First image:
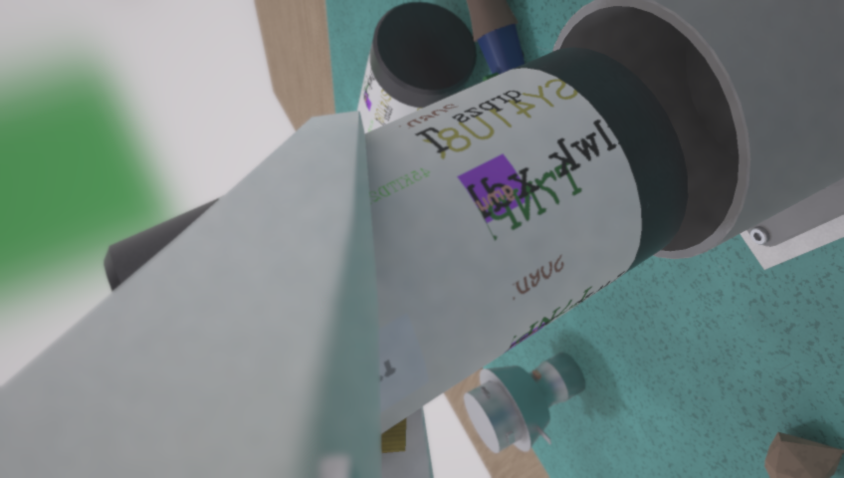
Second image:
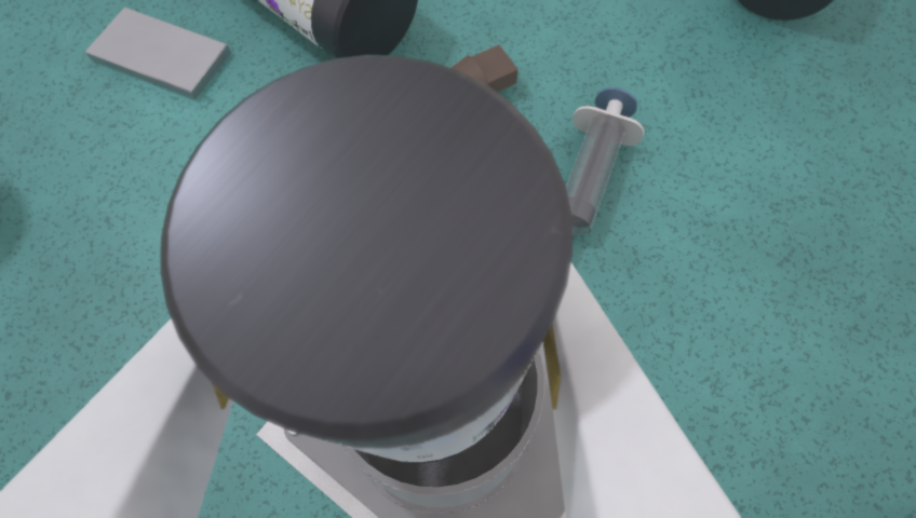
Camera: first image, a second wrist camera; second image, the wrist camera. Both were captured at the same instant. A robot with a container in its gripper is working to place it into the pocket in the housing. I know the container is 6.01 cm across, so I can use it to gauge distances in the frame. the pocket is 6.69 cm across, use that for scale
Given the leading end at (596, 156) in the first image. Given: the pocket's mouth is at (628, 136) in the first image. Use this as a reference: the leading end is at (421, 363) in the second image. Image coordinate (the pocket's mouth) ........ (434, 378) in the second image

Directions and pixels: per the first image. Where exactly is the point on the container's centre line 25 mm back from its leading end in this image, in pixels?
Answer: (525, 194)
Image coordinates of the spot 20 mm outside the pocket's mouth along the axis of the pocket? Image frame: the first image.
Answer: (568, 162)
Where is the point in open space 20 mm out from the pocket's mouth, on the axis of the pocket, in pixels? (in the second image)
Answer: (432, 362)
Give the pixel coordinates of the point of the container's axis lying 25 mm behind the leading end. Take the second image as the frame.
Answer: (415, 348)
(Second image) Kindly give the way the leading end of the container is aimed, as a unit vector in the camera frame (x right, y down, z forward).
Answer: [0.02, 0.33, 0.94]
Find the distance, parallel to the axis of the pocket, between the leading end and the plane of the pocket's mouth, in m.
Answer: 0.0086 m
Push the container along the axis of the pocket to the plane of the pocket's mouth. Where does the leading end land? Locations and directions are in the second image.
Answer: (423, 370)
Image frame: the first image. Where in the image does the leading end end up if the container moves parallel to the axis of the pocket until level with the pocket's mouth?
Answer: (620, 145)
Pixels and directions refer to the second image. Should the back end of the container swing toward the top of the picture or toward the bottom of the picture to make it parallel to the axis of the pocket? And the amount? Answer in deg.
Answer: 5.4° up
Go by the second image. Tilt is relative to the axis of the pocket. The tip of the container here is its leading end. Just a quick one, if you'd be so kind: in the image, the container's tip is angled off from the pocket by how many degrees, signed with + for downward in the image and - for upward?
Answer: -5.4°
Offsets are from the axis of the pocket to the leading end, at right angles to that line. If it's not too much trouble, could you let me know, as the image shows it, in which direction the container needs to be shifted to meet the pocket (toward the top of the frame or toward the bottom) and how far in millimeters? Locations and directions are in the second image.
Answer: Toward the bottom of the frame, 2.7 mm
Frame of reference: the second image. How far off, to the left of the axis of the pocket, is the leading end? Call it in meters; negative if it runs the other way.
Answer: 0.0039
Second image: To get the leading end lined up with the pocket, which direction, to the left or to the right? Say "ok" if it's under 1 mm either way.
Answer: right
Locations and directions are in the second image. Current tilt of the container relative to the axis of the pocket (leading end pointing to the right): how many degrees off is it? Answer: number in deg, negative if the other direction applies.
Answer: 0.8
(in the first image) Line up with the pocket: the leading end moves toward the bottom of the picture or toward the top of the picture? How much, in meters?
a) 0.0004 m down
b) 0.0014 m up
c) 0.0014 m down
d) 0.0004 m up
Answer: b
